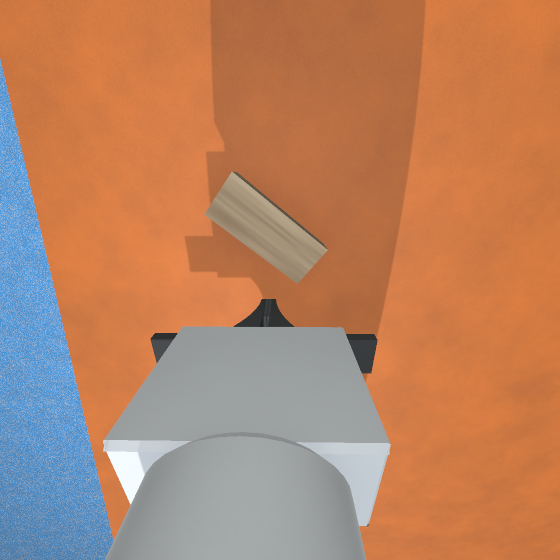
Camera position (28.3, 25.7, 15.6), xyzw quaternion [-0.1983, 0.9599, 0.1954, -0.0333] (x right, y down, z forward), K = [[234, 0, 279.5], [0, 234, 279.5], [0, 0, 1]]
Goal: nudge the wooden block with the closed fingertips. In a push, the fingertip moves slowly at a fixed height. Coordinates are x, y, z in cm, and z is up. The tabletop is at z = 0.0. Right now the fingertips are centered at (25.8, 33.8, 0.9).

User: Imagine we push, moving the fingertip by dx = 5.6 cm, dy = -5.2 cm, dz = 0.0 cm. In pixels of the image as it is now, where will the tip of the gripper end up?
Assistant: (215, 207)

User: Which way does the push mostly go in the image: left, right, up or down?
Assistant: up

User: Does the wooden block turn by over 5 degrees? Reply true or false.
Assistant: true

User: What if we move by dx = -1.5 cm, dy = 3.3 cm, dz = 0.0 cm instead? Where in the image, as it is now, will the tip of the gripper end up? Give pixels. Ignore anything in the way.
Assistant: (271, 349)

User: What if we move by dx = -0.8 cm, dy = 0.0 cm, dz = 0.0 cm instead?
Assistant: (280, 312)

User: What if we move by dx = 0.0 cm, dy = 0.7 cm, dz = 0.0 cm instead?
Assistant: (265, 316)

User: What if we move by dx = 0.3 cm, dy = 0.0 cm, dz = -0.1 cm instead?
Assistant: (265, 306)

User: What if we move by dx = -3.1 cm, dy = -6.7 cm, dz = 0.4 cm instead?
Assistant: (356, 241)
